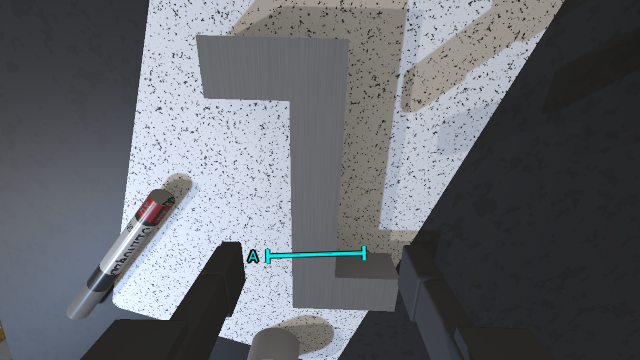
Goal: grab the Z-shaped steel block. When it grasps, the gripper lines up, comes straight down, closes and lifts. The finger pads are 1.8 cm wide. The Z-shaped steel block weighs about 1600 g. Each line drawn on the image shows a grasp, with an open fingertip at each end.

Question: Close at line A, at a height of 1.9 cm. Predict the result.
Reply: It swings in the fingers, since they grip too far from its center of mass.
